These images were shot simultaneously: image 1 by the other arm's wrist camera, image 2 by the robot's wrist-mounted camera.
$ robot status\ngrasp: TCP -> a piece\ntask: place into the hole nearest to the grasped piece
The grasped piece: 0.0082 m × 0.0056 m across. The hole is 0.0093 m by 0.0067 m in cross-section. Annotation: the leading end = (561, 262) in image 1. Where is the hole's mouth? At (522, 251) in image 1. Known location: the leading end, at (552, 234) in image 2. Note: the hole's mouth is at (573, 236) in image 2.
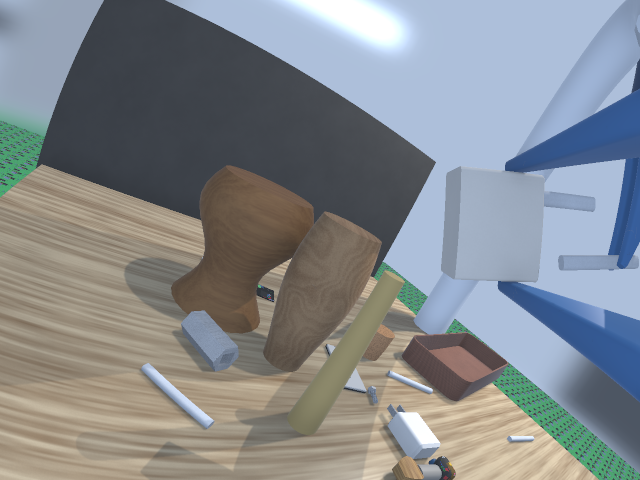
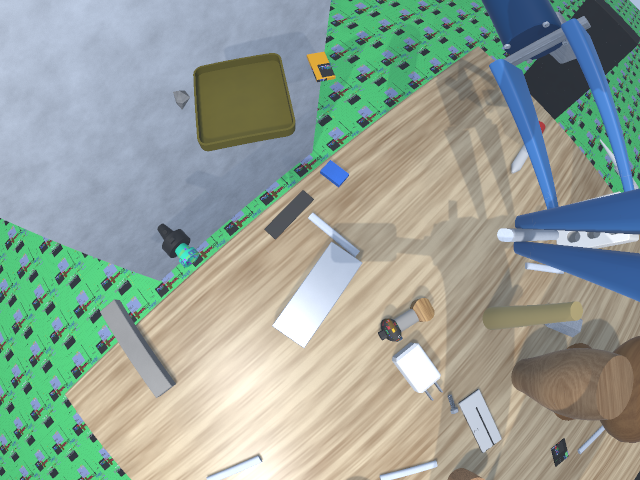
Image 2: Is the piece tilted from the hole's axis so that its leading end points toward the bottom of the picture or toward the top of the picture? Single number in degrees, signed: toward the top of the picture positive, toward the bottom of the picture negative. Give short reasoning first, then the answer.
Leading end at (552, 234)
50 mm back along its center line: (517, 235)
If it were straight, that would be at (513, 232)
The difference has a component of 2.7 px toward the bottom of the picture
At about 2.19 px/mm, that's 2.7 / 2.19 = 1.2 mm
Its rear end leans asin(1.2 / 50) = 1° that way, so its leading end points toward the top of the picture
So: 1

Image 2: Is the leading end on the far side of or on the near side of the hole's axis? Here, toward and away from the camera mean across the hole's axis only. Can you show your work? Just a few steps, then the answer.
Image 2: leading end at (552, 234), hole at (573, 236)
Image 1: leading end at (561, 262), hole at (522, 251)
Let g be the gap along the axis, d the offset away from image 2's camera, and s the offset downward in image 2
s ≈ -0.3 mm
In image 2 it looks 12.5 mm out along the axis: 0.33 g + 0.95 d = 12.5
In image 1 it looks 22.2 mm out along the axis: 0.89 g + 0.07 d - 0.44 s = 22.2
Solving: g = 24.4 mm, d = 4.7 mm
So: far side

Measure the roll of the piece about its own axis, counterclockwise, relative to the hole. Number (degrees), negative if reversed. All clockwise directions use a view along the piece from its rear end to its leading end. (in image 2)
-16

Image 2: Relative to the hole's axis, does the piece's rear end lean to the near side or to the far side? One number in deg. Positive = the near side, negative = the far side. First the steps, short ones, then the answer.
If it were straight, the piece would be seen about 22° from end-on
It's seen about 20° from end-on
Its rear end leans 22 - 20 = 2° to the near side, so its leading end points to the far side
So: 2
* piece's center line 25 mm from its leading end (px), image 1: (594, 262)
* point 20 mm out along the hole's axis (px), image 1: (554, 253)
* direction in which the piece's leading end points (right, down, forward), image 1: [-1.00, -0.02, 0.08]
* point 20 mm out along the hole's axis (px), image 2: (562, 235)
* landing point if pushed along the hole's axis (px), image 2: (566, 235)
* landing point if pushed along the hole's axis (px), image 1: (523, 261)

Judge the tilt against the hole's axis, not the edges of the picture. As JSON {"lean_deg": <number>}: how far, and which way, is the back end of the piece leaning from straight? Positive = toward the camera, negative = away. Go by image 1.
{"lean_deg": -2}
